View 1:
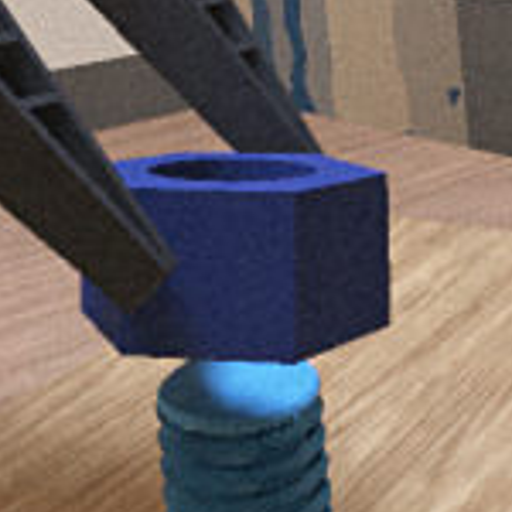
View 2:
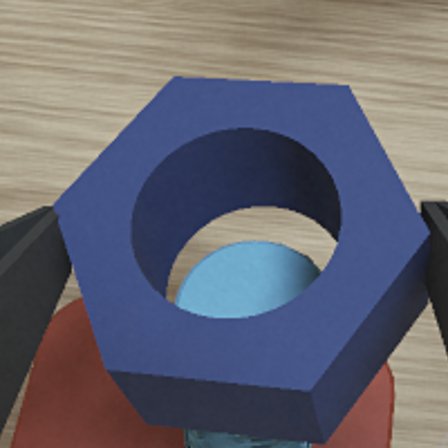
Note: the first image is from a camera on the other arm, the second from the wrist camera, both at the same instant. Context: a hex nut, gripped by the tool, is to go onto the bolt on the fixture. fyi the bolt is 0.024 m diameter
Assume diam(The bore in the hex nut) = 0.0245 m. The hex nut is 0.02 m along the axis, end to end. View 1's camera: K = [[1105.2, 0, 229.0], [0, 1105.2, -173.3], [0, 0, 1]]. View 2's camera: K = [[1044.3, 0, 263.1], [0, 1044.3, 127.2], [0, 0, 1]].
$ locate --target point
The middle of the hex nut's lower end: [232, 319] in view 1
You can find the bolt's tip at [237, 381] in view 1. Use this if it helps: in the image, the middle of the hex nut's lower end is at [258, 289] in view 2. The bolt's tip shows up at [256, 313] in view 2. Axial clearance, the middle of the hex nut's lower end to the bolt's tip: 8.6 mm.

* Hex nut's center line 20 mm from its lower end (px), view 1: [232, 172]
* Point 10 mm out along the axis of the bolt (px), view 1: [231, 309]
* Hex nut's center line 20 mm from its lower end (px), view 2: [235, 219]
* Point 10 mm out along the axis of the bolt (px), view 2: [258, 284]
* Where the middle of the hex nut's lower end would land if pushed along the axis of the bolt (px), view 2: [256, 313]
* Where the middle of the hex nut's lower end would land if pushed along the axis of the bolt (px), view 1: [237, 381]
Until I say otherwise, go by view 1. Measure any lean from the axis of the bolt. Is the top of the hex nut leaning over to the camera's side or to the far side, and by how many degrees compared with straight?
To the far side, 7 degrees.
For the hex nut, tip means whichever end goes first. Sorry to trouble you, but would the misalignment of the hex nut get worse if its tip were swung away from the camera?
No
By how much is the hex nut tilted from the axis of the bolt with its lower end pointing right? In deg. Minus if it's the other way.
-5
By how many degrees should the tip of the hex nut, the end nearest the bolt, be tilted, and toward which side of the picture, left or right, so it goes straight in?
5° to the right
